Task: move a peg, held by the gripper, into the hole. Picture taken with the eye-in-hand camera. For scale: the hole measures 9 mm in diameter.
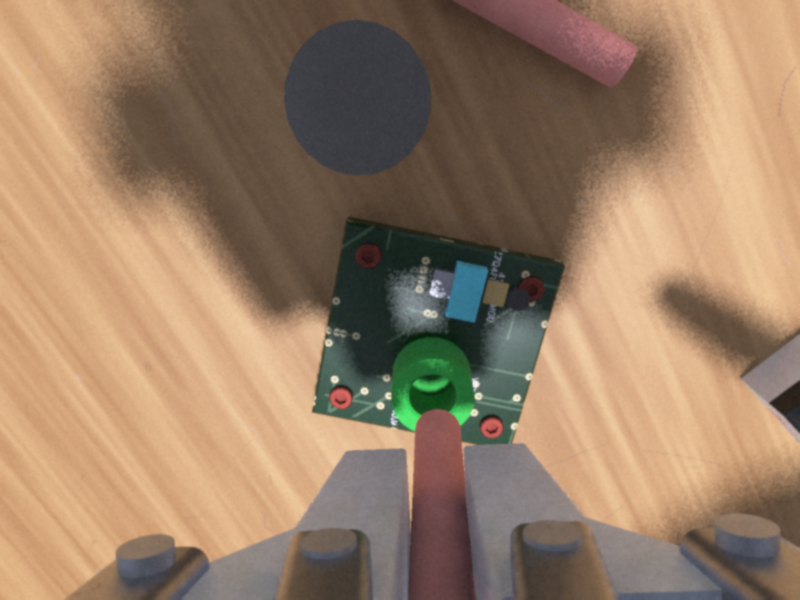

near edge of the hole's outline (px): (431, 375)

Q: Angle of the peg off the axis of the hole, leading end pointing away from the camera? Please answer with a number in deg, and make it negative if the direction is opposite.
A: -2.0
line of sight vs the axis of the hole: 26.8 degrees
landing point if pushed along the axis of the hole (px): (435, 399)
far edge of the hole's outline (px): (434, 419)
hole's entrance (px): (432, 397)

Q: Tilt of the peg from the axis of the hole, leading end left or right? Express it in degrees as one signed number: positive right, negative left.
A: +1.3

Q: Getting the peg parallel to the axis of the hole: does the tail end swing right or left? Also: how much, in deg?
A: 1.3 degrees right
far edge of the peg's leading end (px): (438, 448)

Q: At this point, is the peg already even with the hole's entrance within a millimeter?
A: no
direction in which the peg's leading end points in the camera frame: [0.05, -0.35, 0.94]
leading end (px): (437, 429)
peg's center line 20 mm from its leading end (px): (439, 506)
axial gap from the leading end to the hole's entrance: 11 mm

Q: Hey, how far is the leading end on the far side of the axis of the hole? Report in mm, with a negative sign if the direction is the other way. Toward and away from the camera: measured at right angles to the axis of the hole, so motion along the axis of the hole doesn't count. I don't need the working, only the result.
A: 0

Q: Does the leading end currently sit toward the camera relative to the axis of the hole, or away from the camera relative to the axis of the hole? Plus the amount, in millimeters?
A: 0 mm
